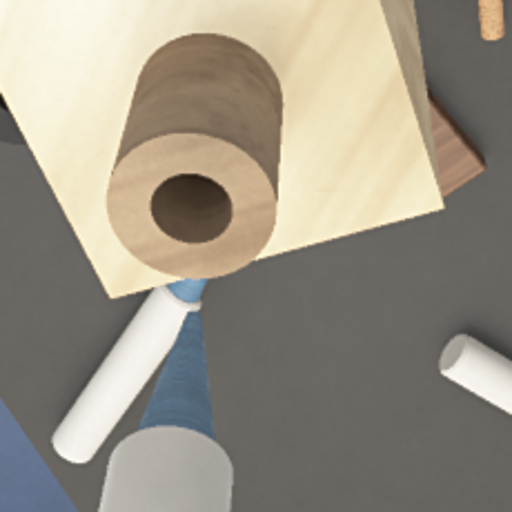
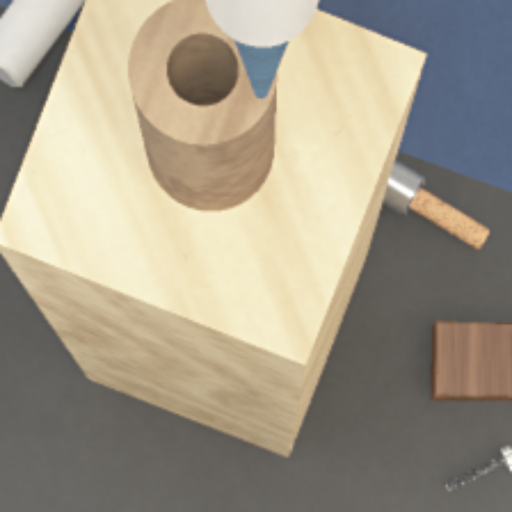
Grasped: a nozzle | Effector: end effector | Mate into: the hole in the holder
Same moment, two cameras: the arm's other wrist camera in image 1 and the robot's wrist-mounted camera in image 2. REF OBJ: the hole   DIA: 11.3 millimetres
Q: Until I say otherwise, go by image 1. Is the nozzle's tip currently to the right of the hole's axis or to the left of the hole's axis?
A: right

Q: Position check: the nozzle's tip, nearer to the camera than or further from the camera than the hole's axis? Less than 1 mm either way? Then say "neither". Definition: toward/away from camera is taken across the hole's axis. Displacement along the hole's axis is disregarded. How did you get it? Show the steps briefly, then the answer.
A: Image 1: tip at (193, 316), hole at (191, 209)
Image 2: tip at (261, 91), hole at (202, 69)
Let g be the gap along the axis, d the offset away from image 1's camera, and s the offset to the right in image 1
s ≈ 2.4 mm
In image 1 it looks 14.3 mm out along the axis: 0.53 g + 0.85 d - 0.01 s = 14.3
In image 2 it looks -3.6 mm out along the axis: 0.4 g - 0.76 d + 0.52 s = -3.6
Solving: g = 9.1 mm, d = 11.2 mm
Answer: further

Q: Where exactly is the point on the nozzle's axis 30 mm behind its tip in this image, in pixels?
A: (171, 469)

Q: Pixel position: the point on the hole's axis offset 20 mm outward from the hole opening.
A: (177, 294)

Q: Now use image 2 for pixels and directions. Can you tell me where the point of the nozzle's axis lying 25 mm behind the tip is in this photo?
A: (261, 9)

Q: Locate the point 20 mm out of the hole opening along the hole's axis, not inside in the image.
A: (196, 7)

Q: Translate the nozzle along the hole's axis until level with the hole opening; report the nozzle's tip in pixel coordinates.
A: (261, 116)

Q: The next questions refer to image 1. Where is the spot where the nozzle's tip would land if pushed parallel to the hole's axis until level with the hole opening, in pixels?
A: (199, 278)

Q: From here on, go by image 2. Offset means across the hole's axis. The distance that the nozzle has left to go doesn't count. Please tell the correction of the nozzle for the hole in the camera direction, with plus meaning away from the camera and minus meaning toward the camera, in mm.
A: +7.5 mm

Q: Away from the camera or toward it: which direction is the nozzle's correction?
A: Away from the camera.

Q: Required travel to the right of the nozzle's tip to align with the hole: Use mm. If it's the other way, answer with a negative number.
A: -8.7

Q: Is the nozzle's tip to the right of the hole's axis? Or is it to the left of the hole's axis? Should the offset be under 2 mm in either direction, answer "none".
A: right
